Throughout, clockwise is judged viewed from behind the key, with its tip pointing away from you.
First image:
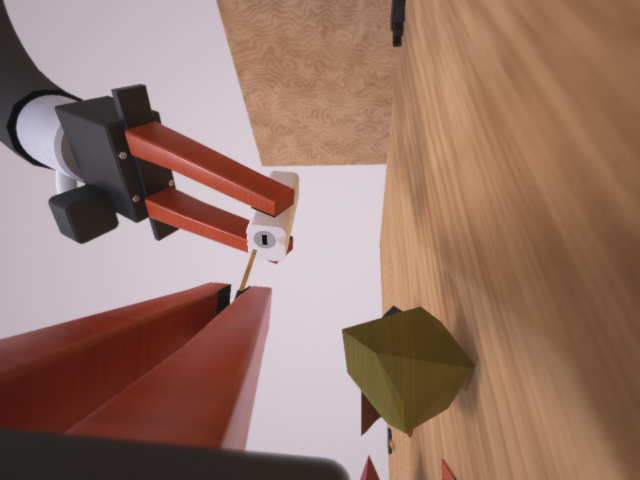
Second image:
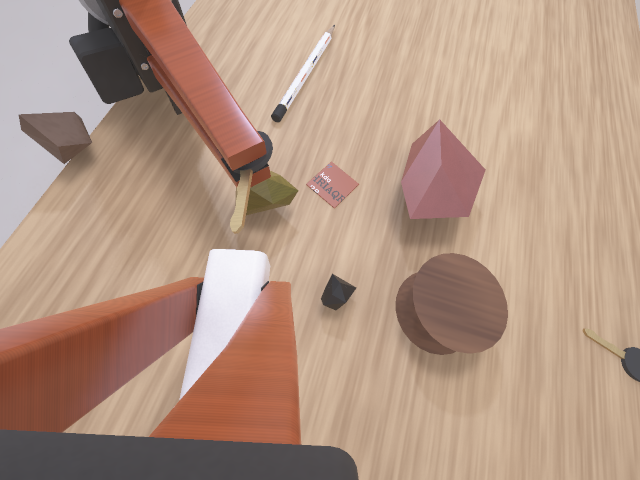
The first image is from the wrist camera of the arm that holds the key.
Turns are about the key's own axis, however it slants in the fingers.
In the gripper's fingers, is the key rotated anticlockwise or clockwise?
Clockwise
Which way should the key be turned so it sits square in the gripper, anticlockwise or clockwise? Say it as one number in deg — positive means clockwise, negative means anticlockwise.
-18
